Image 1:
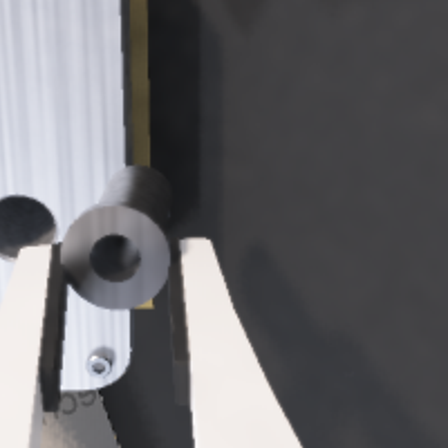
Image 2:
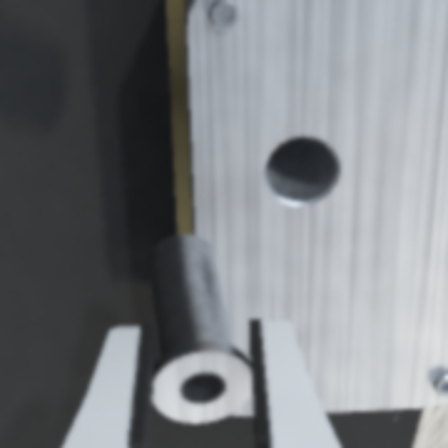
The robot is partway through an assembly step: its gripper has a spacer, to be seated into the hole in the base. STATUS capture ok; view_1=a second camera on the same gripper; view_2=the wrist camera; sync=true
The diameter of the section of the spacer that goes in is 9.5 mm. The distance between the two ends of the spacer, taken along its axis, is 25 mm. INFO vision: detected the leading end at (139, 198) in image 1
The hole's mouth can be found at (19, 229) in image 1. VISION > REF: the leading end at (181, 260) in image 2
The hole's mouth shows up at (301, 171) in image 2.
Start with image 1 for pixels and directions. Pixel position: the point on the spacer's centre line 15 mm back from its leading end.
(125, 232)
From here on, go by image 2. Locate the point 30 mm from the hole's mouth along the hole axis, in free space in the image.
(326, 277)
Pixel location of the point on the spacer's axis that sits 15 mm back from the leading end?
(194, 333)
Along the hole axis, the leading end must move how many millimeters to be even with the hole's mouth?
9 mm
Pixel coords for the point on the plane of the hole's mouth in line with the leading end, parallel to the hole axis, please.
(181, 230)
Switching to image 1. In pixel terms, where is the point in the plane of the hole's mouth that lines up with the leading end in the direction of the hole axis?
(139, 171)
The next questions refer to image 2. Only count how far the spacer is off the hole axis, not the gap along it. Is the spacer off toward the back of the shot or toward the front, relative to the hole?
Toward the back
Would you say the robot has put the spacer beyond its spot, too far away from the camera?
Yes
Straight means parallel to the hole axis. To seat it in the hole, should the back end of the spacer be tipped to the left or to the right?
left
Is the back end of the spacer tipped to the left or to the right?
right
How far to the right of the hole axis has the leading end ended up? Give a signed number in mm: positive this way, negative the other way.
-19
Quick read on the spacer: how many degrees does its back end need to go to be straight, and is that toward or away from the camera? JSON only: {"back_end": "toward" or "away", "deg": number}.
{"back_end": "toward", "deg": 11}
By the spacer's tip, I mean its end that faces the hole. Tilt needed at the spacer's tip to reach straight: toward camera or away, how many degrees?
Away, 11°
